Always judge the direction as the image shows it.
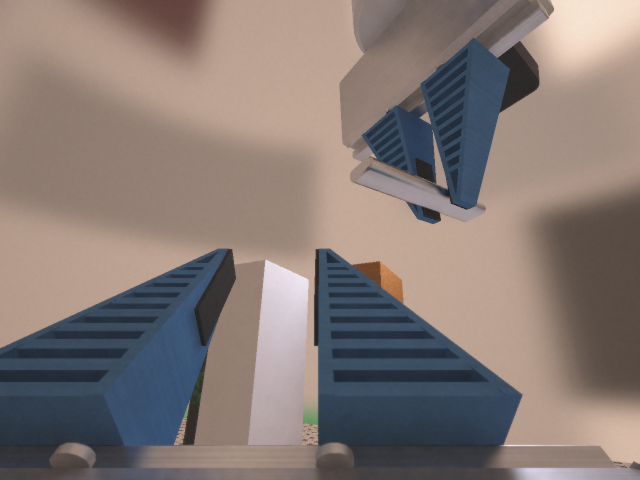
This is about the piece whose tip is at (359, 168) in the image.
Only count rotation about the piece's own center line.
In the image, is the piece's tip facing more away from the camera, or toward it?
Toward

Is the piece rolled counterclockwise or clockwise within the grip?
Counterclockwise
